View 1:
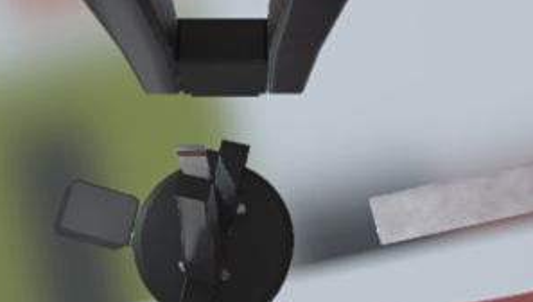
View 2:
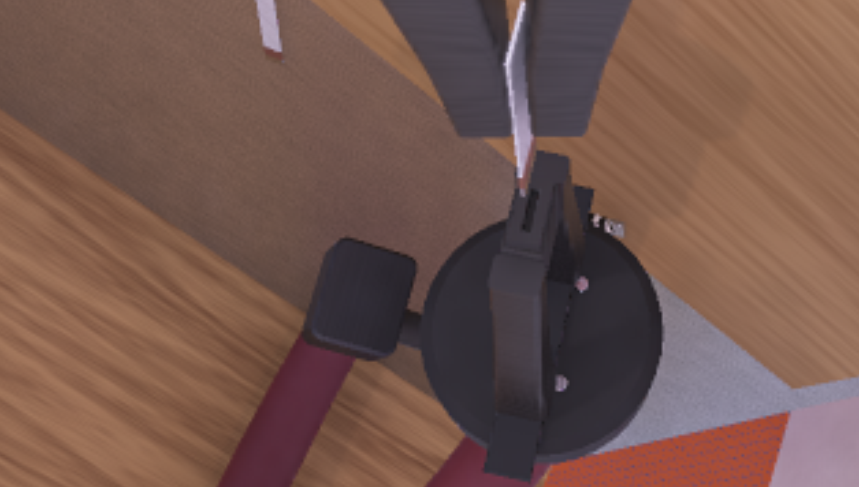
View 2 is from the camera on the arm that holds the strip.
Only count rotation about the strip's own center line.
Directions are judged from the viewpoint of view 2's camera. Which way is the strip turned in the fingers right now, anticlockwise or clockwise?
Clockwise

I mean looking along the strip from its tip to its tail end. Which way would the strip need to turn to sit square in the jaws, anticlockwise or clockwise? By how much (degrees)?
Clockwise, 13 deg

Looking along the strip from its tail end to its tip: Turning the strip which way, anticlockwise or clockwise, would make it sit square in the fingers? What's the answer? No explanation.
Anticlockwise

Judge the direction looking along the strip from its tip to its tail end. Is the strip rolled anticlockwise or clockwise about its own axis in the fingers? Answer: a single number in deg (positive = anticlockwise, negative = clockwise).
13
